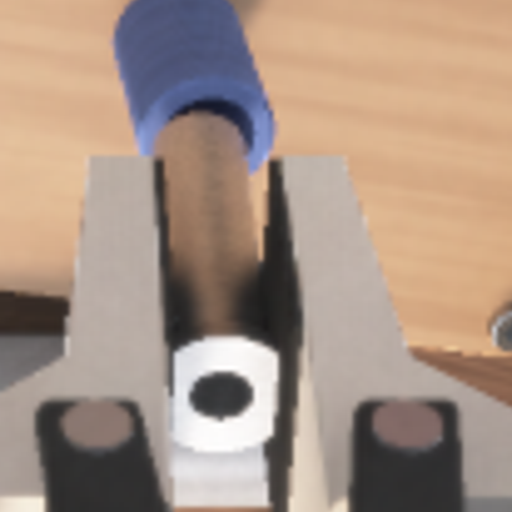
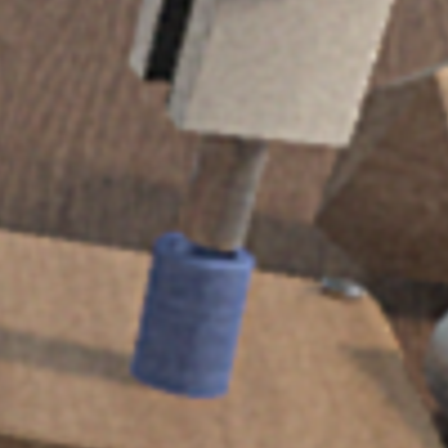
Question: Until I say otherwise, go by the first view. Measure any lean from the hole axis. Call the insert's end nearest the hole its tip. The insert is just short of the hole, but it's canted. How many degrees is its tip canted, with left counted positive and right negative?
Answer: -6.4°

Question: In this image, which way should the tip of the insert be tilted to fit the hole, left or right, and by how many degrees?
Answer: Left, 6.4 degrees

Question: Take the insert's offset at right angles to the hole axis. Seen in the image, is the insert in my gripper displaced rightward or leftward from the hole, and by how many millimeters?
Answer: Leftward, 1.2 mm

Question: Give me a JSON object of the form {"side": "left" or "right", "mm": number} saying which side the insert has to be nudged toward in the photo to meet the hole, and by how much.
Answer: {"side": "right", "mm": 1.2}
